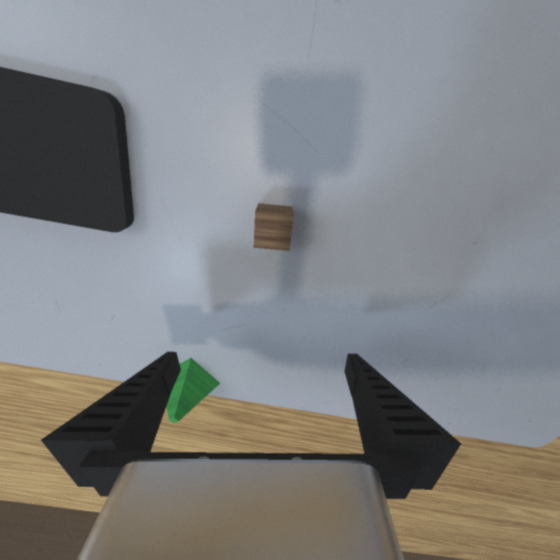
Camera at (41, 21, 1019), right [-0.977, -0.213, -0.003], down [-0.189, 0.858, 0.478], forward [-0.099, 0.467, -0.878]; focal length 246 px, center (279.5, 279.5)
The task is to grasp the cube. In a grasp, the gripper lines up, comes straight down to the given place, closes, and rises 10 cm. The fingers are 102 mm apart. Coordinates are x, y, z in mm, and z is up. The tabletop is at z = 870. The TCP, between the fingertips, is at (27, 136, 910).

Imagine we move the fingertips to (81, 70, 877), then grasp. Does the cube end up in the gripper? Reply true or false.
false

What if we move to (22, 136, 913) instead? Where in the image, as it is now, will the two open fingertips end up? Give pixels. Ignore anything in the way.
(185, 365) and (353, 366)

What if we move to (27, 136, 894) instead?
(187, 342) and (340, 344)
